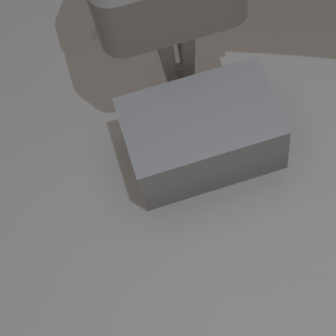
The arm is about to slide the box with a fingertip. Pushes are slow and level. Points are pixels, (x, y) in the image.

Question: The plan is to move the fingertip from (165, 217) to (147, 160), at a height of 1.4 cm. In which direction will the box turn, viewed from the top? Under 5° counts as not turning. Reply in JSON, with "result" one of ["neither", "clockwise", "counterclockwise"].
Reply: {"result": "clockwise"}
